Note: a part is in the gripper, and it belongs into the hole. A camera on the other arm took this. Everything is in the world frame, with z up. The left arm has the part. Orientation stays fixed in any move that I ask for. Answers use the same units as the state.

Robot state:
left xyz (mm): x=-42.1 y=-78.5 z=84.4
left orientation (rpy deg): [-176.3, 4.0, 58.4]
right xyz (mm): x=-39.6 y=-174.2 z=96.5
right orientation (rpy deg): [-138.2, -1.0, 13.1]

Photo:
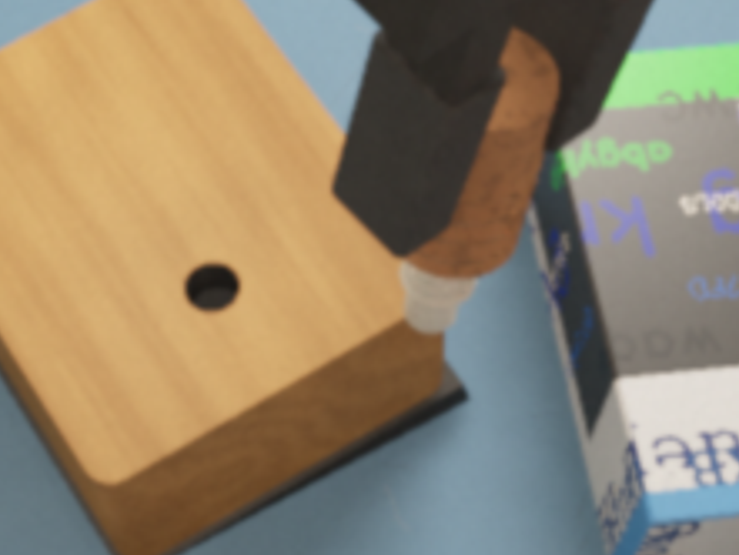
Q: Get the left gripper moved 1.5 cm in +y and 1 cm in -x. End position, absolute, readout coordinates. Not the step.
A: x=-52.1 y=-63.5 z=84.4
